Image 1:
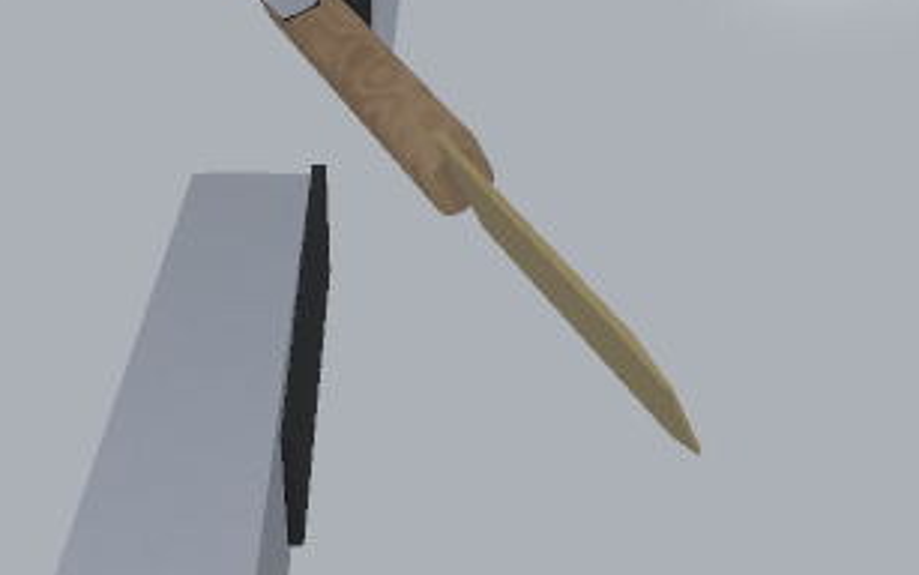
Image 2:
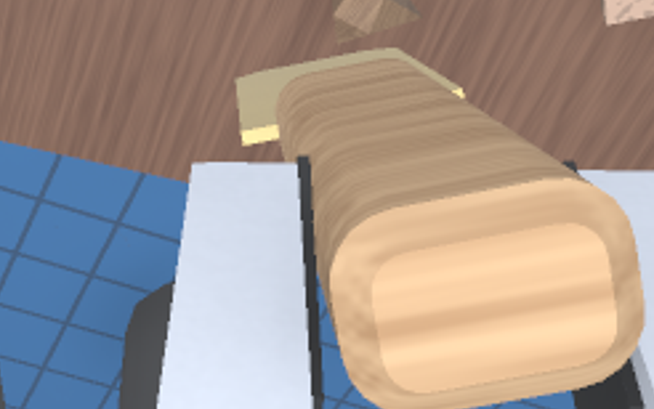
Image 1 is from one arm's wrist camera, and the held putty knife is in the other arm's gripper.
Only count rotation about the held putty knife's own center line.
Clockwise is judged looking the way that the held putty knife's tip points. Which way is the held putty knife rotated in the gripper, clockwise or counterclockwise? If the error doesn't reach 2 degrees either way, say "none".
counterclockwise
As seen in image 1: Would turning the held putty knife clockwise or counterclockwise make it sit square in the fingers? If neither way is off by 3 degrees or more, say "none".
counterclockwise
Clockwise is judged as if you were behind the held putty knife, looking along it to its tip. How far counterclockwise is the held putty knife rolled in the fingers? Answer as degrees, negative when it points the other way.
12
